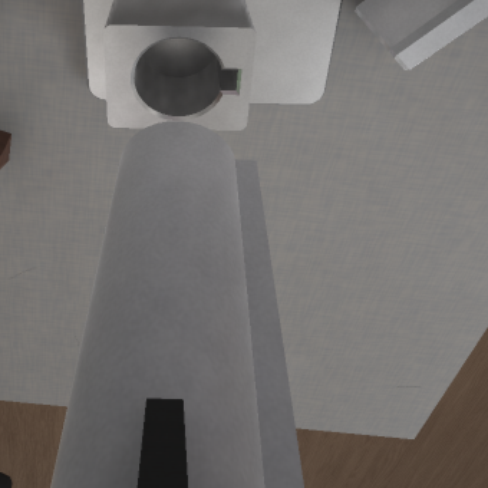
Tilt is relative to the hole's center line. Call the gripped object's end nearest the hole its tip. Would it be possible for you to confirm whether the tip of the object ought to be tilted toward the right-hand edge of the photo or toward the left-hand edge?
It ought to be tilted toward the left-hand edge.
